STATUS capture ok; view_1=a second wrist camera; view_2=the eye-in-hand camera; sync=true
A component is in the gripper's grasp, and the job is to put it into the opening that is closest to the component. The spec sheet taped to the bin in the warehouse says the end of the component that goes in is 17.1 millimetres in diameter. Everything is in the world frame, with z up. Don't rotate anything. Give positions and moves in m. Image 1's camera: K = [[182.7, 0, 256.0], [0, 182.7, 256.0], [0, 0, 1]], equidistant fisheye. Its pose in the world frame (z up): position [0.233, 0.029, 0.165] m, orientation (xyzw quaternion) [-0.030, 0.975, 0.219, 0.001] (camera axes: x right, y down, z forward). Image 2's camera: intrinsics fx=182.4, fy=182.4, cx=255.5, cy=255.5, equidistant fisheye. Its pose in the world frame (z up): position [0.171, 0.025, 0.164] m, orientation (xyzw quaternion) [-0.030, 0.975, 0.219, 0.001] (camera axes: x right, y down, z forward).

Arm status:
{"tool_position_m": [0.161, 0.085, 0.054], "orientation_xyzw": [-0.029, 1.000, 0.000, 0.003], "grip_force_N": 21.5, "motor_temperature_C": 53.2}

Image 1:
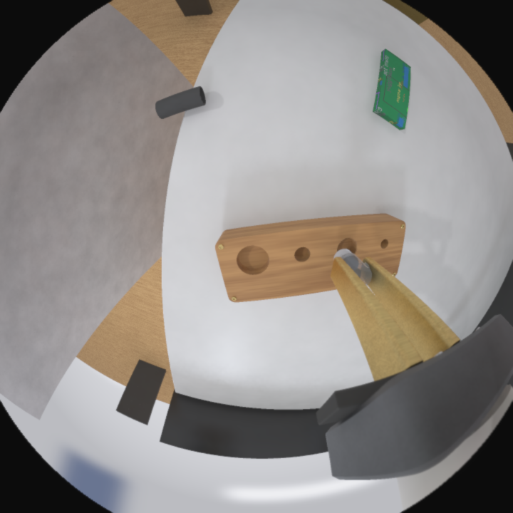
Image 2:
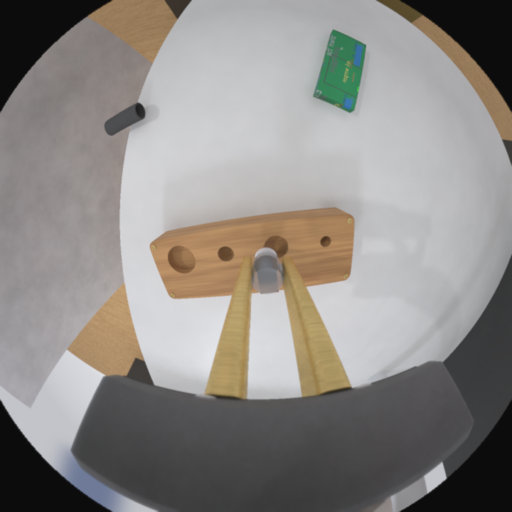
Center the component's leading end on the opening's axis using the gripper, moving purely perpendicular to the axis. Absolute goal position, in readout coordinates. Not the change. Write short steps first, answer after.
Now at [0.161, 0.085, 0.054]
Move by [-0.008, -0.005, 0.000]
x: 0.161 - 0.008 = 0.153
y: 0.085 - 0.005 = 0.080
z: 0.054 + 0.000 = 0.054
=> [0.153, 0.080, 0.054]
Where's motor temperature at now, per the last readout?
53.2 C
